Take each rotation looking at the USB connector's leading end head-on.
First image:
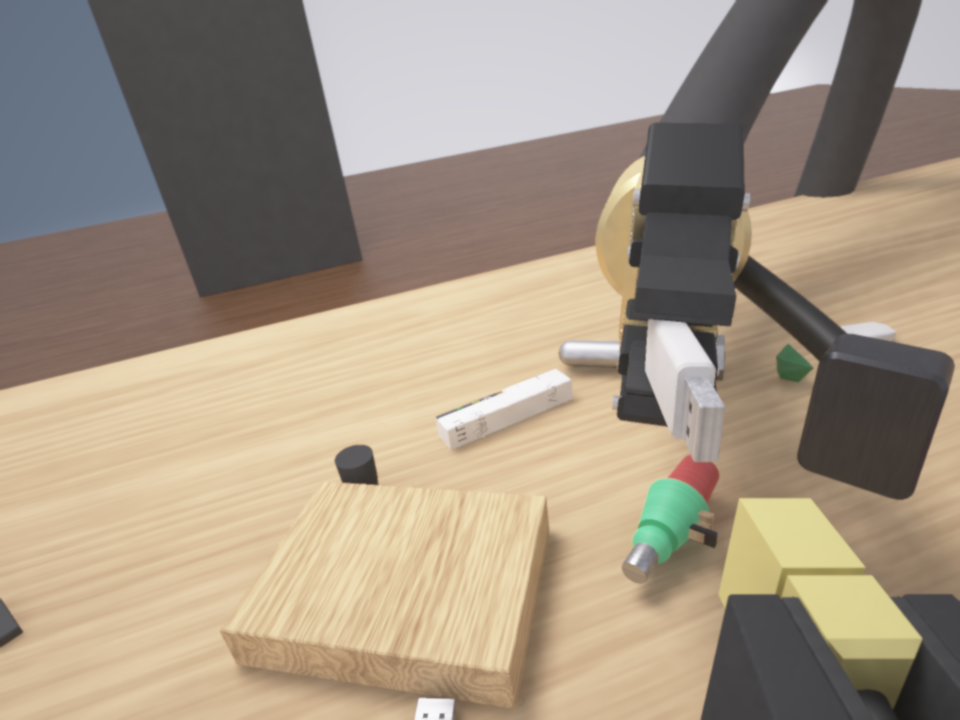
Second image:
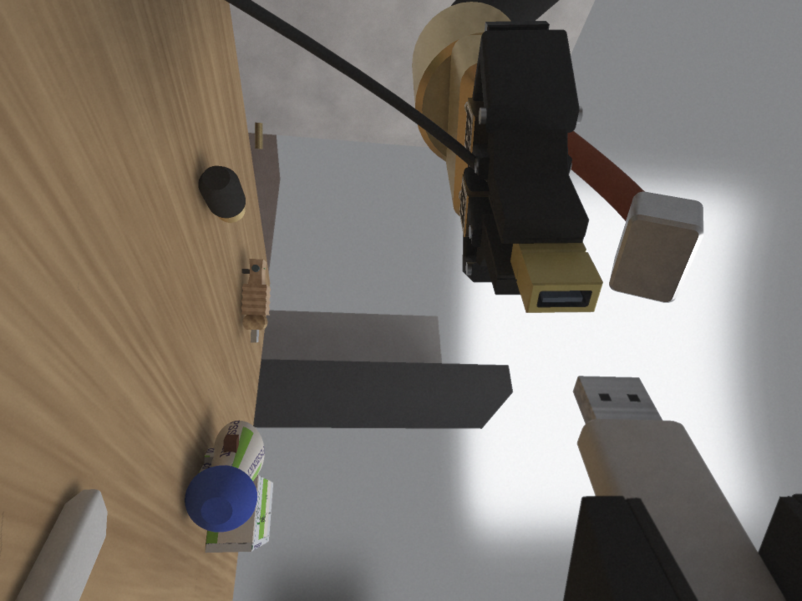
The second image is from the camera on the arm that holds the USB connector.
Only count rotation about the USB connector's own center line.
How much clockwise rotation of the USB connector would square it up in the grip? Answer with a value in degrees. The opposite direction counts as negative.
+3
